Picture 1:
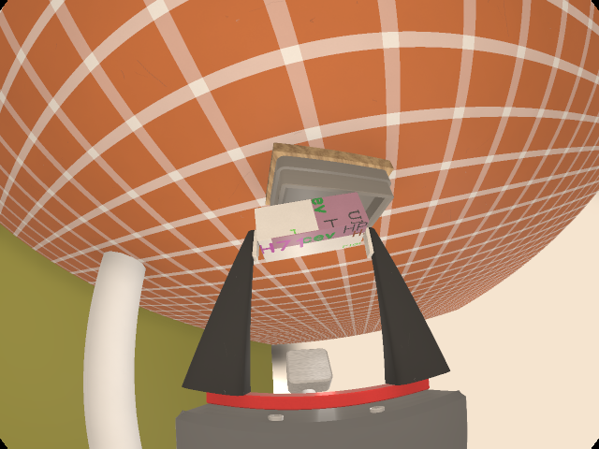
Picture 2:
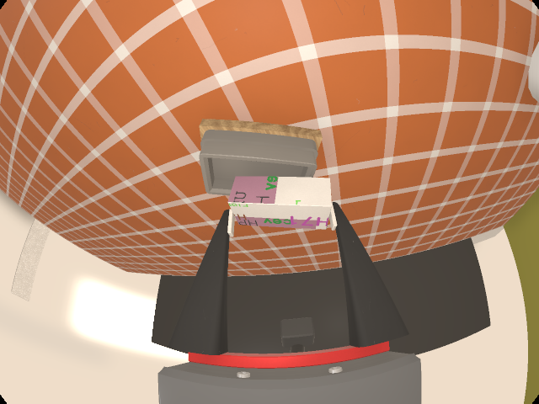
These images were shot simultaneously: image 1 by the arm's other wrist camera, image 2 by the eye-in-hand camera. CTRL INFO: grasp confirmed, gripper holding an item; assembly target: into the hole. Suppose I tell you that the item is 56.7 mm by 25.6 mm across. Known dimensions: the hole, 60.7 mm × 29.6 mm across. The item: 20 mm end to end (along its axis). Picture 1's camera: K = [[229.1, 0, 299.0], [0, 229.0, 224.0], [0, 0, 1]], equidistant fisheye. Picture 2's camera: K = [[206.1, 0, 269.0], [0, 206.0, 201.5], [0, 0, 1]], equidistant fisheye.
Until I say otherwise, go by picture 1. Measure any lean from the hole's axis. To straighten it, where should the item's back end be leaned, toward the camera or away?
It should be leaned toward the camera.
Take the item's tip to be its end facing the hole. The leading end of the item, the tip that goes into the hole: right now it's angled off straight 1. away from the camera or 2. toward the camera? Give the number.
2
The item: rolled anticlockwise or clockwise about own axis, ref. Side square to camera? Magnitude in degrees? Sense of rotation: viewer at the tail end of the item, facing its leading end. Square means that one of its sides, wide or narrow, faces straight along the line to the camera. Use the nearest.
7.9 deg clockwise
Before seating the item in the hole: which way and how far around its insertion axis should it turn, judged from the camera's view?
clockwise 13.8°
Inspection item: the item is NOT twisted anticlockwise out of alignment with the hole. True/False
False
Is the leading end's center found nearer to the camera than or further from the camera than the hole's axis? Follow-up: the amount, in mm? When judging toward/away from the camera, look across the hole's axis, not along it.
8 mm nearer
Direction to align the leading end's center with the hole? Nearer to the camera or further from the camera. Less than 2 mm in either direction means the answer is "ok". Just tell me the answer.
further
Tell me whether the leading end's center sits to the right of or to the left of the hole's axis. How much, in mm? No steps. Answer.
16 mm left
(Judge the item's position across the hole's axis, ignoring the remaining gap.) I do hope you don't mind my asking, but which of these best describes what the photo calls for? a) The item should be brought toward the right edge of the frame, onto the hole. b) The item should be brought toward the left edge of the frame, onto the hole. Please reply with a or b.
a
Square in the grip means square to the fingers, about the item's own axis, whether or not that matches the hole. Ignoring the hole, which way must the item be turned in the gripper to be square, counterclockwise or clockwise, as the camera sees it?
It must be turned clockwise in the gripper.
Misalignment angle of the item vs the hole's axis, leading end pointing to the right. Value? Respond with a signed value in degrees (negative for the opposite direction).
-6.0
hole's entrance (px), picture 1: (333, 211)
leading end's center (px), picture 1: (307, 213)
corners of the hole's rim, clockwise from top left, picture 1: (288, 190), (386, 200), (366, 226), (280, 222)
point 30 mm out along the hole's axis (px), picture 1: (341, 254)
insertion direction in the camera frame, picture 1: [-0.07, -0.82, 0.56]
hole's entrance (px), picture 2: (256, 180)
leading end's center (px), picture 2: (283, 189)
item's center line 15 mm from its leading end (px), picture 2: (280, 209)
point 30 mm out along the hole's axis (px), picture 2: (253, 221)
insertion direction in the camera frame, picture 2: [0.02, -0.82, 0.57]
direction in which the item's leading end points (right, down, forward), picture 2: [0.13, -0.81, 0.57]
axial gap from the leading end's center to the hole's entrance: 4 mm
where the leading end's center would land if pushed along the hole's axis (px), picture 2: (283, 184)
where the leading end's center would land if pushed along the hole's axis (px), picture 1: (306, 207)
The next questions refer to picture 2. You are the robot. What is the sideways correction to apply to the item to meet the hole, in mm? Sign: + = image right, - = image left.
-17 mm
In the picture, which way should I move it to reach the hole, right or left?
left
